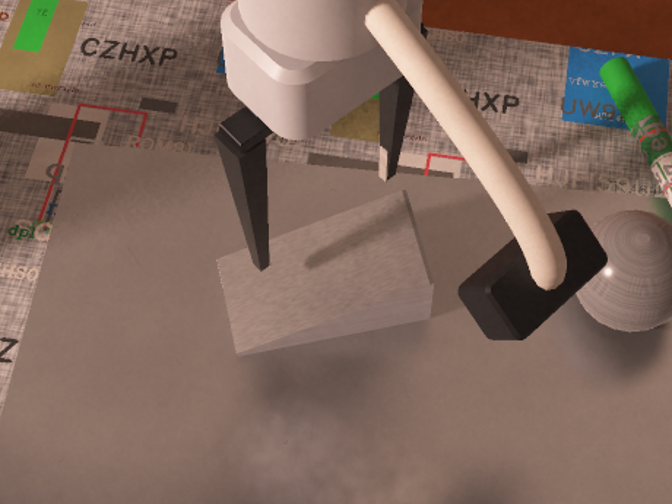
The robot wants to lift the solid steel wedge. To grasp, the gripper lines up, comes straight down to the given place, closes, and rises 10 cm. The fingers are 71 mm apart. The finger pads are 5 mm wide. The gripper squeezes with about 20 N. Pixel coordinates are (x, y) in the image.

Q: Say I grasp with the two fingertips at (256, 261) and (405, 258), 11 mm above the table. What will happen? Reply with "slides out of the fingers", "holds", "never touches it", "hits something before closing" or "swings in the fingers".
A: hits something before closing
